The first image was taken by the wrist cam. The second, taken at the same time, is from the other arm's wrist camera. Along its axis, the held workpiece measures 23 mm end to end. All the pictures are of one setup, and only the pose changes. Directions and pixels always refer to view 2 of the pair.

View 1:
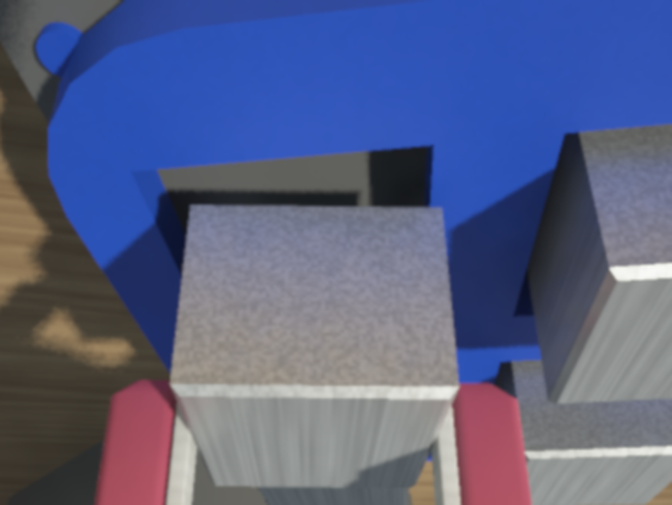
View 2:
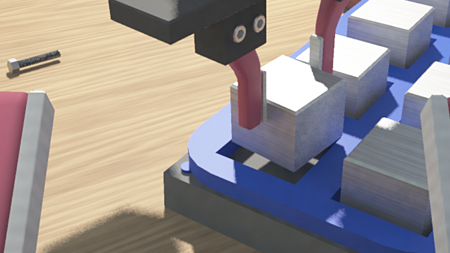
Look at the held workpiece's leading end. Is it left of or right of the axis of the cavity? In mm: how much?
right, 3 mm
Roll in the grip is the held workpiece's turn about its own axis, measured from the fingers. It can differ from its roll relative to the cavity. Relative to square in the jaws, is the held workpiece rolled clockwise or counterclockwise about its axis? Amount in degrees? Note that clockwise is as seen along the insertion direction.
0 degrees
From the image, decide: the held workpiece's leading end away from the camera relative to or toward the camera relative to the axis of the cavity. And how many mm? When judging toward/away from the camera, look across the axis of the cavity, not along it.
0 mm

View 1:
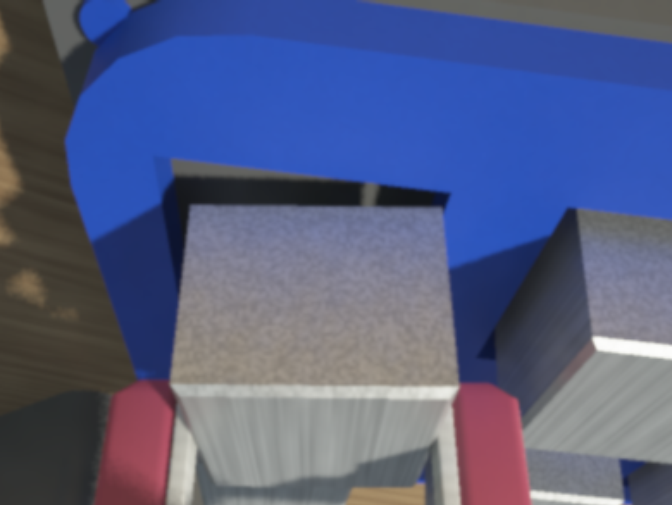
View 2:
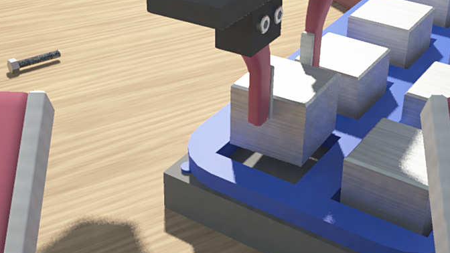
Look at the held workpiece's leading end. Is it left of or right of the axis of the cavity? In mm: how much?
right, 1 mm
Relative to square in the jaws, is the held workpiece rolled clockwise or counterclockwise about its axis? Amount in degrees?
0 degrees
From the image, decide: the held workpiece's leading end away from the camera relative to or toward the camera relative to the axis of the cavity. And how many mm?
away, 2 mm

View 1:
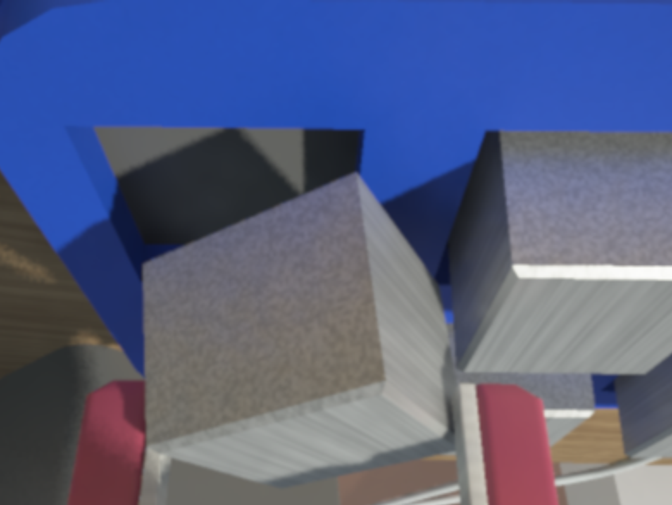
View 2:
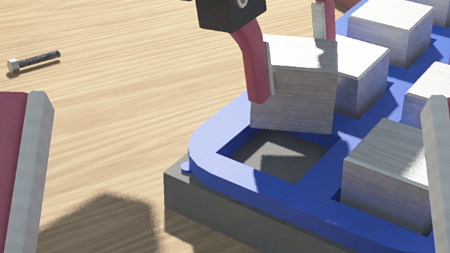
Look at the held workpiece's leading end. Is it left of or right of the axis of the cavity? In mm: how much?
right, 4 mm
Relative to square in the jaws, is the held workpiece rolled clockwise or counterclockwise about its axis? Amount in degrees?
counterclockwise, 28 degrees
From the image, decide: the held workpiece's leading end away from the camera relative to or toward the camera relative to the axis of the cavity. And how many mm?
away, 8 mm

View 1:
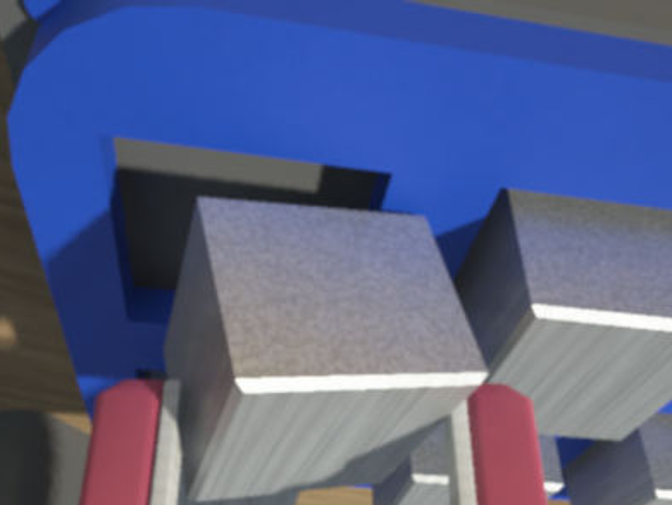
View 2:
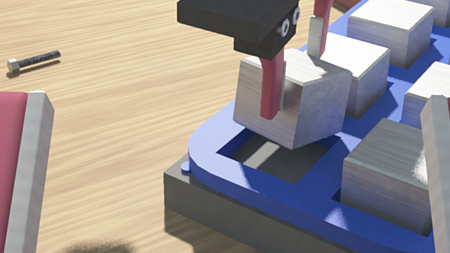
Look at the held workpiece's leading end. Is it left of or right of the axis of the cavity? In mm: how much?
right, 2 mm
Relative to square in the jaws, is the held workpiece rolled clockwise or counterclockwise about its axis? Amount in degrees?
clockwise, 19 degrees
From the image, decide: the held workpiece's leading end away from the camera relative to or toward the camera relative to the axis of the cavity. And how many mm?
away, 5 mm

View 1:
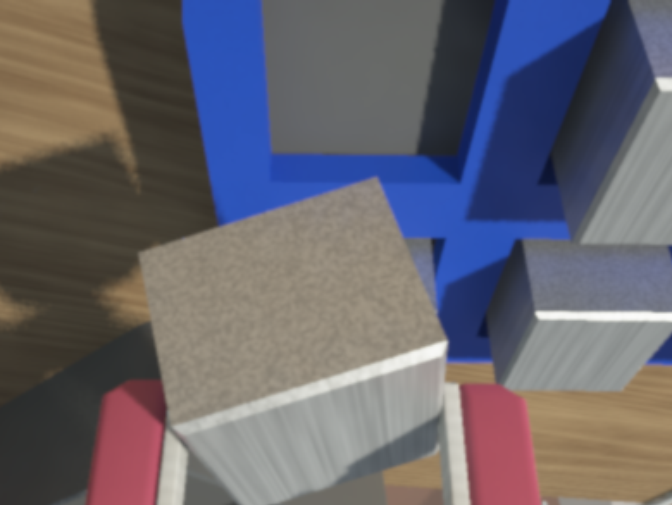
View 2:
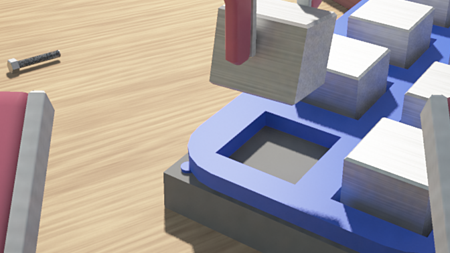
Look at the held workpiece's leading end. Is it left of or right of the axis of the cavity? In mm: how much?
left, 4 mm
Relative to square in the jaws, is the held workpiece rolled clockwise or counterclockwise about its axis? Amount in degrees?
counterclockwise, 9 degrees
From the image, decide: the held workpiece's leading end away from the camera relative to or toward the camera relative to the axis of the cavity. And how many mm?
toward, 12 mm
